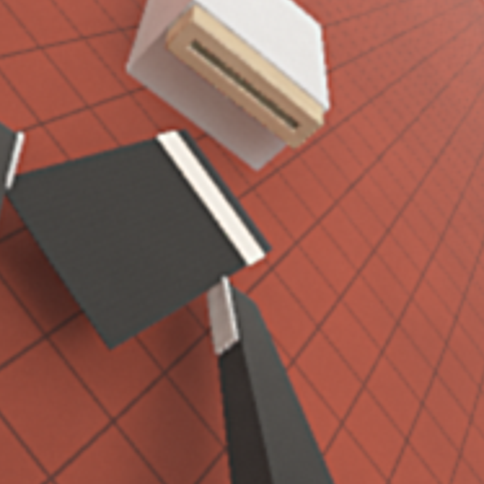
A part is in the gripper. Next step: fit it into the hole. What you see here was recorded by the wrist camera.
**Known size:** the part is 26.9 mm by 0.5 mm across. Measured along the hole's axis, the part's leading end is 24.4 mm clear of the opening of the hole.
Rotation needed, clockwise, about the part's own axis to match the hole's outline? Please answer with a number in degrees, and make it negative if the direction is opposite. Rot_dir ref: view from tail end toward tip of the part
-1
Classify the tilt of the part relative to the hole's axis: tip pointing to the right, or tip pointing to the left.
Right
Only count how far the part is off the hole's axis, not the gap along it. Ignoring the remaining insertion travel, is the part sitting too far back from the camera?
Yes.
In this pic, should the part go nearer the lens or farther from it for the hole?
Nearer
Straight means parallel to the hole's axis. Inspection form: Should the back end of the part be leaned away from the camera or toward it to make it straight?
The back end should be leaned 23° away from the camera.
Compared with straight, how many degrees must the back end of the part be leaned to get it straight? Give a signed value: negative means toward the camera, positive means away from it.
+23°
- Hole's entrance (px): x=245, y=86
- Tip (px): x=228, y=188
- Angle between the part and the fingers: 36°
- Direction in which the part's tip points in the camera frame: [0.57, -0.19, 0.80]
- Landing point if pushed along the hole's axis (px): x=234, y=116
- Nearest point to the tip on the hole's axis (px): x=241, y=157
